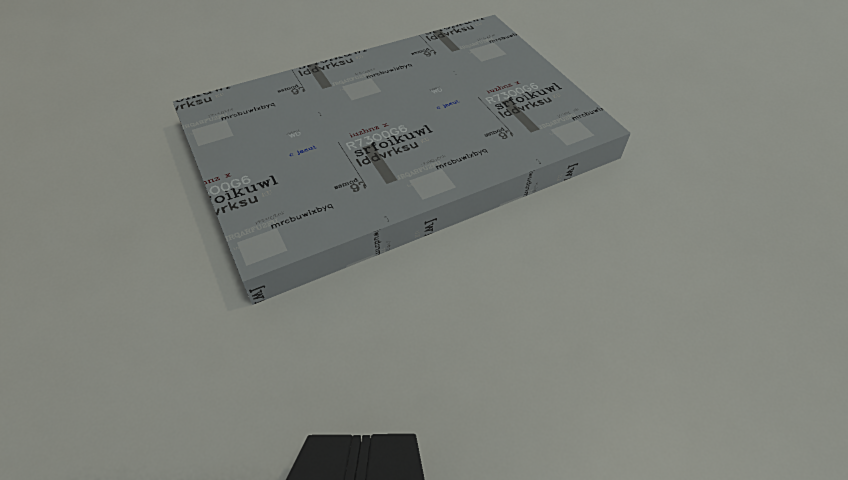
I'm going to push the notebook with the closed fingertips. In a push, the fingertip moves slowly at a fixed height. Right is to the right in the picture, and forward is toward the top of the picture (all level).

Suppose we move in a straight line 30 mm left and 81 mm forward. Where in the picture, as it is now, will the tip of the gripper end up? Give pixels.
(281, 187)

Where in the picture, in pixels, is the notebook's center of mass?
(398, 130)

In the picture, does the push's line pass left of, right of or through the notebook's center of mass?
Left of it

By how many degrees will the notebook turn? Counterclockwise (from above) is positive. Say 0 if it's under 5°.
-21
